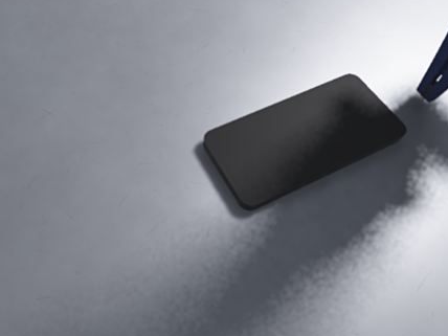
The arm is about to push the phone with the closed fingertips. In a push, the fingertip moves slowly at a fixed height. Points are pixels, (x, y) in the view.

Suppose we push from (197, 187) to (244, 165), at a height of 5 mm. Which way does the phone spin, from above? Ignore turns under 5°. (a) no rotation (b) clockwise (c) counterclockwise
a
